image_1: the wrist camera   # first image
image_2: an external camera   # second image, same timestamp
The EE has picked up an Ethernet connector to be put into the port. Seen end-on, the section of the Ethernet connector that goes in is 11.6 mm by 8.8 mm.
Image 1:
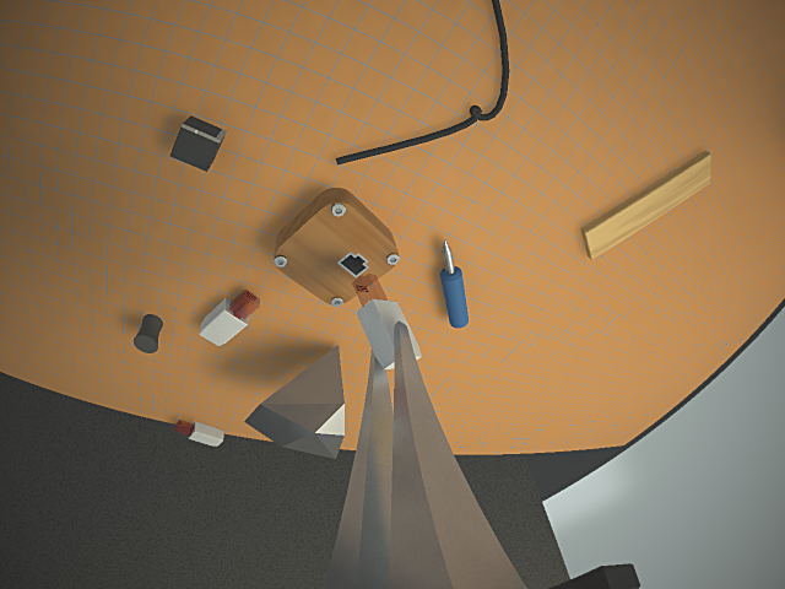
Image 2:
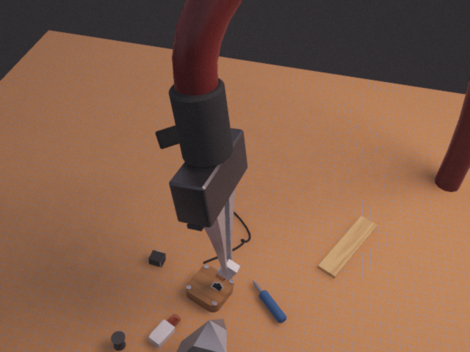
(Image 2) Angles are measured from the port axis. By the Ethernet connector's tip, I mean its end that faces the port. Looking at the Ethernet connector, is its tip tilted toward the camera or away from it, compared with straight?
away

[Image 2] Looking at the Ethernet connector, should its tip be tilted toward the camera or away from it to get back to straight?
toward

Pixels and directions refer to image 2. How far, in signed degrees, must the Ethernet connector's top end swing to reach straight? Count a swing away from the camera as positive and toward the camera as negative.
+13.3°

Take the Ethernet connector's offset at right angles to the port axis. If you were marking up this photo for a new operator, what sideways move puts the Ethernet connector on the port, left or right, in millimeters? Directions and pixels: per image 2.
Left, 2.6 mm

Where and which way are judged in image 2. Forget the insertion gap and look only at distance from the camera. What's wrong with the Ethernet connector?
Too far from the camera.

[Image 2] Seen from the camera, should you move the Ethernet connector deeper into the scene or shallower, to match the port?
Shallower

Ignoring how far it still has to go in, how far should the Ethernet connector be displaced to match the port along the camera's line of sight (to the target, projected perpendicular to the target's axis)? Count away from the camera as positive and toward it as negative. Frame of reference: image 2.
-4.0 mm

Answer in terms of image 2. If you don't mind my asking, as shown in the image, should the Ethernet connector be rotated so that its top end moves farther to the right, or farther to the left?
Its top end should move 19.8° farther to the left.

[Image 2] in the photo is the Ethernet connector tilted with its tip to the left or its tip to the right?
left

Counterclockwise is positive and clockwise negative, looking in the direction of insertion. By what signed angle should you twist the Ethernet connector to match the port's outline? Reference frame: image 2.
-10.9°
